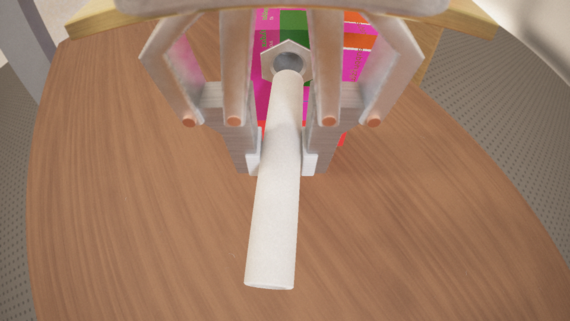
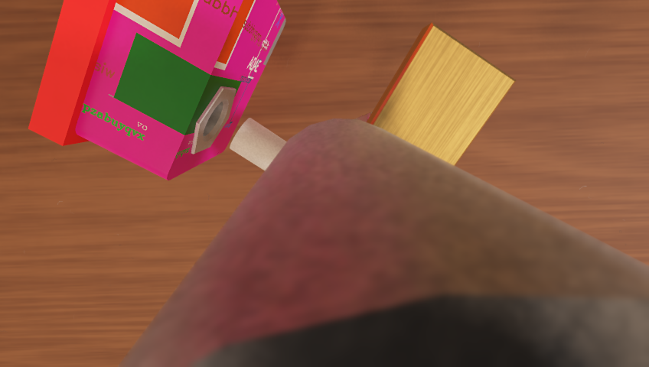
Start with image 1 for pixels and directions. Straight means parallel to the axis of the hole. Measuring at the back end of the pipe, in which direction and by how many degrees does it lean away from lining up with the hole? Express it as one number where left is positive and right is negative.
+4°
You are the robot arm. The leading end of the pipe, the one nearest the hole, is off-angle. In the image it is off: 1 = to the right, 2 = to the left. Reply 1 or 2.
1
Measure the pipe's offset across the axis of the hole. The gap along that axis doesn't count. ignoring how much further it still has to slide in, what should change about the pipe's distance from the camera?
make it closer
